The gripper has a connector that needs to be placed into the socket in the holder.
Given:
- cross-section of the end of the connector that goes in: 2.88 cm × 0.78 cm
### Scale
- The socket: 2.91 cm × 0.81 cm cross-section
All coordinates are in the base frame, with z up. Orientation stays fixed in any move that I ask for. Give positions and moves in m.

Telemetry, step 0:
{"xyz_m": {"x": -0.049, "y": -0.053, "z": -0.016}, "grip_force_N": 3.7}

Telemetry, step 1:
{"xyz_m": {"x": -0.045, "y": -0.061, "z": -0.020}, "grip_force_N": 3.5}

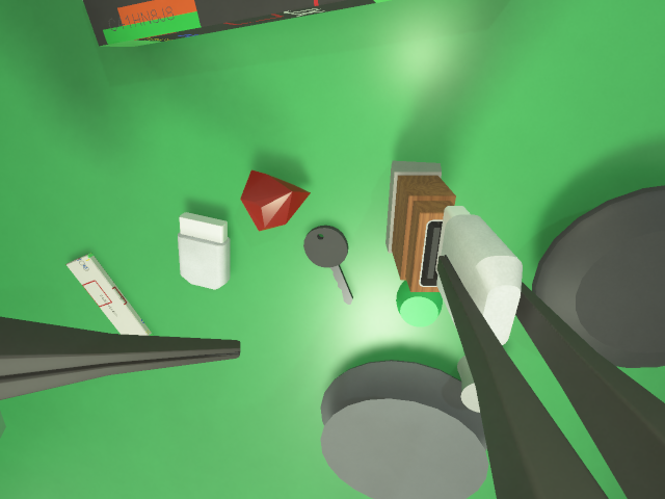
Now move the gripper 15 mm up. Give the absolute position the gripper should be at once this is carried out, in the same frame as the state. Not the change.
{"x": -0.045, "y": -0.061, "z": -0.005}
